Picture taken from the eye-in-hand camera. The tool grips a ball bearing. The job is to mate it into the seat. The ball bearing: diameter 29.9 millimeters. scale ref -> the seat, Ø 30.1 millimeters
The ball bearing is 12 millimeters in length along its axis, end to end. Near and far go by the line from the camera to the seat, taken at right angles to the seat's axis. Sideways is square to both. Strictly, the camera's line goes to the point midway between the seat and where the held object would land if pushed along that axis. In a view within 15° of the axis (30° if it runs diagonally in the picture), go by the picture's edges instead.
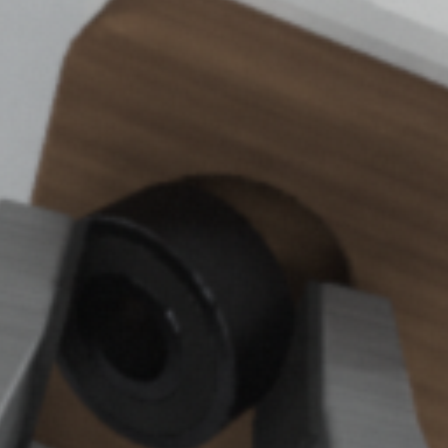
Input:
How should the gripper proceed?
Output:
Swing the ball bearing's back end 22° right, pivoting on its leading end. Move the ball bearing 3.6 mm right. Then push it straight in.
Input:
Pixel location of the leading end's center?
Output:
[194, 297]
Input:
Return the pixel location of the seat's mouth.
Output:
[233, 282]
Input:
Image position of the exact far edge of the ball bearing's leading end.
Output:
[158, 375]
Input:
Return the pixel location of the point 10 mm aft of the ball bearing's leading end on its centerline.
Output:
[142, 330]
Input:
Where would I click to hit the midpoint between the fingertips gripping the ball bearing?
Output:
[176, 316]
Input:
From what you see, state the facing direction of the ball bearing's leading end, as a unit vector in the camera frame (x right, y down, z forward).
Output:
[0.59, -0.35, 0.73]
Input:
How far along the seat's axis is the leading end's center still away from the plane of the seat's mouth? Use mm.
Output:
5.8 mm
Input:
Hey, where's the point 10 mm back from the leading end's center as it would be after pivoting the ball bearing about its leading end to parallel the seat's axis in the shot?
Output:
[169, 347]
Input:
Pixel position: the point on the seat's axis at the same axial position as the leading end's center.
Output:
[220, 309]
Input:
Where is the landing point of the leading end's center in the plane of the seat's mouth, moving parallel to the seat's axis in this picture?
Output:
[207, 270]
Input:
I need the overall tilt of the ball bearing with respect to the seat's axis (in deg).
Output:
22
